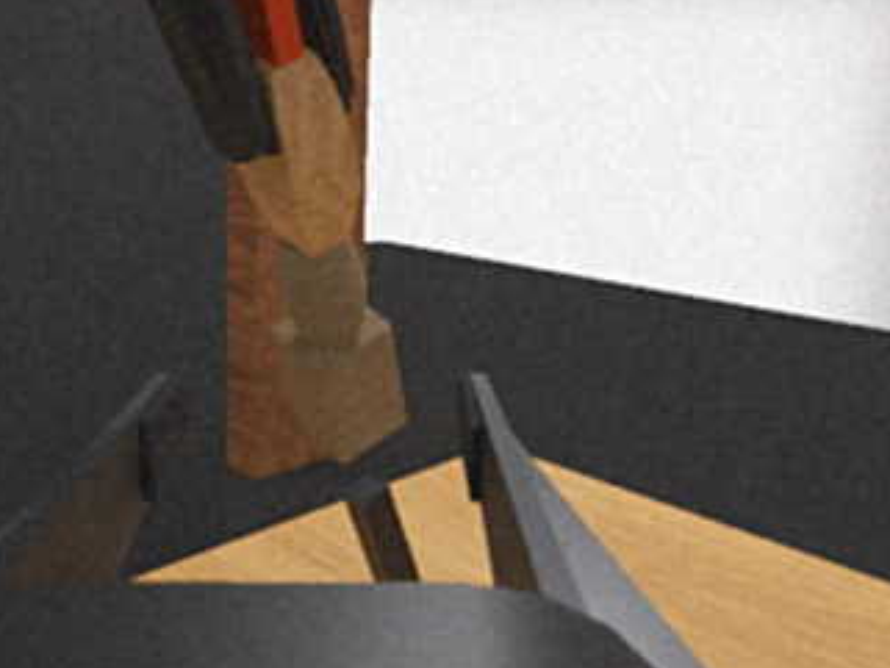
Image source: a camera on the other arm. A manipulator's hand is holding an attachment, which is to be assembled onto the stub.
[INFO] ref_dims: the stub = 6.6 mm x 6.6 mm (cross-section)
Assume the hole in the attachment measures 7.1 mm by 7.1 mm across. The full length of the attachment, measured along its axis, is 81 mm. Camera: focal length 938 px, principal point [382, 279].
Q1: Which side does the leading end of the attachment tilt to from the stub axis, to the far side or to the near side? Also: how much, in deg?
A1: 15° to the far side
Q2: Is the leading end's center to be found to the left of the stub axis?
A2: no
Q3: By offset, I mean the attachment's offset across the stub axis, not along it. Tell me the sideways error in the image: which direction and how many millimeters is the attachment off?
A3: Right, 2 mm
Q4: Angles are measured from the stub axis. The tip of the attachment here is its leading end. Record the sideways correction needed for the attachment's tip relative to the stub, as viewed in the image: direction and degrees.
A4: Right, 5°
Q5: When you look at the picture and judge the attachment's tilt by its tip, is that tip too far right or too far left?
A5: The tip is too far left.
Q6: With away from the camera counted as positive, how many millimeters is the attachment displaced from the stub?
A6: -4 mm
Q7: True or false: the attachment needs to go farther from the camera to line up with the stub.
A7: True
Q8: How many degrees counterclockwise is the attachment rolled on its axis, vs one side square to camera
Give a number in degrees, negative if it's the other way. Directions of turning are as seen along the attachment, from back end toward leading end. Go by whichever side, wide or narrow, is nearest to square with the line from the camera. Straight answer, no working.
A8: 28
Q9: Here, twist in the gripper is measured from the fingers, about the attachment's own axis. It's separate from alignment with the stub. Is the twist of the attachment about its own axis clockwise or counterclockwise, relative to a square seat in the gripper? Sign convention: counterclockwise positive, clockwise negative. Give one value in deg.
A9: -16
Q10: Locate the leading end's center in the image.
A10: [352, 421]
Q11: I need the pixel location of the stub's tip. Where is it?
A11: [365, 489]
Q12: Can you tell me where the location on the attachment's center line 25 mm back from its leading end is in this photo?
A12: [328, 313]
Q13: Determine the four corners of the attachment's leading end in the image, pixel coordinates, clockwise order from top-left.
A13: [296, 421], [359, 380], [409, 421], [343, 466]
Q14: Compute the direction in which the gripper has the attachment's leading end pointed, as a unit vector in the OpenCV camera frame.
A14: [0.13, 0.78, 0.62]
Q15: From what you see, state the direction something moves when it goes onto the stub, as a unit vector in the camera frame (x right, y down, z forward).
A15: [0.27, 0.87, 0.40]
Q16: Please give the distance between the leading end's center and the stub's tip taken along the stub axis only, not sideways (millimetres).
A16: 17
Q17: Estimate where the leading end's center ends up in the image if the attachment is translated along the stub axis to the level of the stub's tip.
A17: [378, 497]
